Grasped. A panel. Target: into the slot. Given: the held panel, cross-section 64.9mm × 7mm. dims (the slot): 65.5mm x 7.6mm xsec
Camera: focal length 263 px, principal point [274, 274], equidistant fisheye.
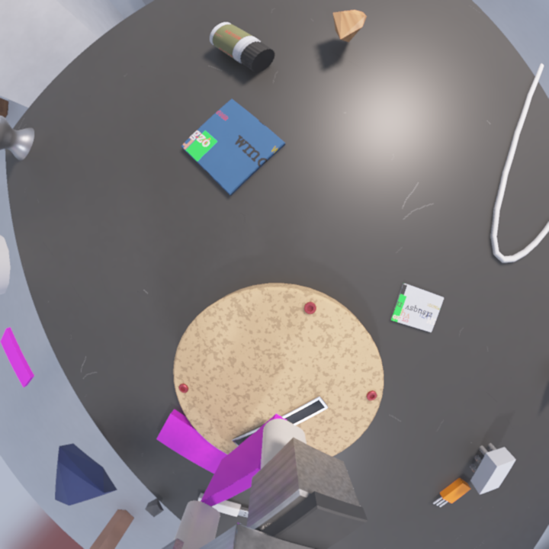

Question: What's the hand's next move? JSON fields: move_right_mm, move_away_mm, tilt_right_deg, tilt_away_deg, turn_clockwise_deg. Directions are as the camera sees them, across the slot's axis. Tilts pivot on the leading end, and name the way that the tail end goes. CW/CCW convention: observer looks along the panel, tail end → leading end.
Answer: {"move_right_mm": 14.0, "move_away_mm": -5.3, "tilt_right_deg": 6, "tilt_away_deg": -8, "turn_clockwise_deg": 19}
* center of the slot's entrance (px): [277, 426]
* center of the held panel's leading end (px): [250, 442]
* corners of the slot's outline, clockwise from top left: [233, 441], [318, 399], [325, 407], [241, 448]
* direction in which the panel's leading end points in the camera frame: [0.21, -0.21, 0.96]
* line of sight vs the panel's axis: 52°
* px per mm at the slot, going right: 1.6
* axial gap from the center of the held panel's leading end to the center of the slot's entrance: 14.2 mm
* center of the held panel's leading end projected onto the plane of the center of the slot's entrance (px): [254, 428]
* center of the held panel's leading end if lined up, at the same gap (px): [275, 441]
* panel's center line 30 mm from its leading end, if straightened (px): [240, 478]
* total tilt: 10°
